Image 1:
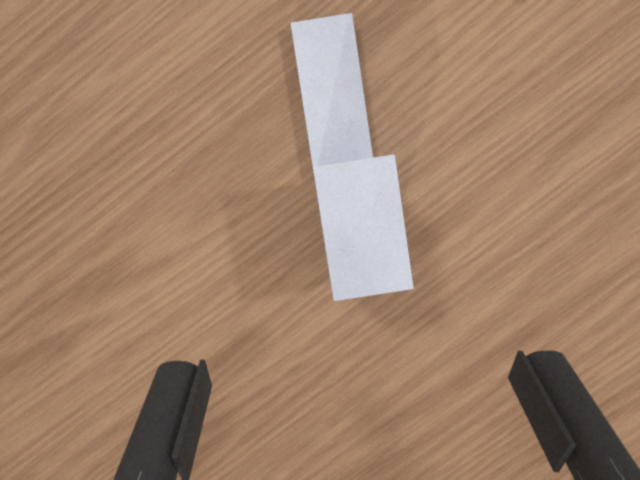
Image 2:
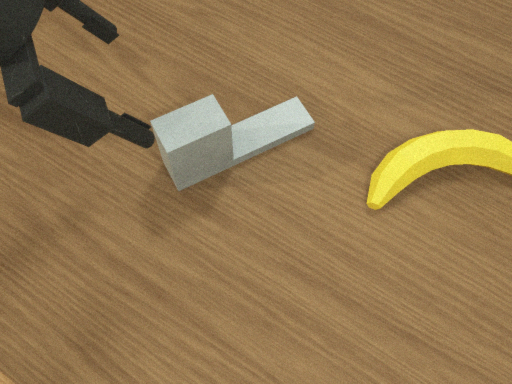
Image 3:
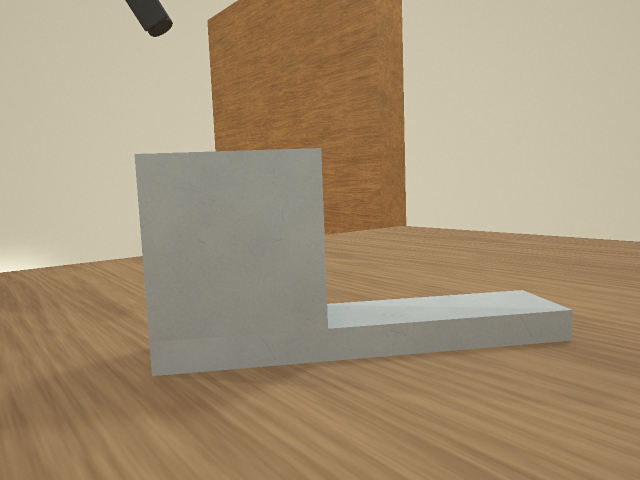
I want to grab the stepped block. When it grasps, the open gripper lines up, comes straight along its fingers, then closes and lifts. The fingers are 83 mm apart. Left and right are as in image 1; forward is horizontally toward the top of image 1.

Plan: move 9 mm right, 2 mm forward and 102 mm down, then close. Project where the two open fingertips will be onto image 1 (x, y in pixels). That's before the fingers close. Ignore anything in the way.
[279, 291] and [435, 287]

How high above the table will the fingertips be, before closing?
24 mm

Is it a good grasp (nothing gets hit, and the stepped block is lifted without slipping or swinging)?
No

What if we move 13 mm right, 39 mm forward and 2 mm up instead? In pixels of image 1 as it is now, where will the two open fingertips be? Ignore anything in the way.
[255, 230] and [571, 221]

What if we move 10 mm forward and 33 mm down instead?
[234, 307] and [467, 301]
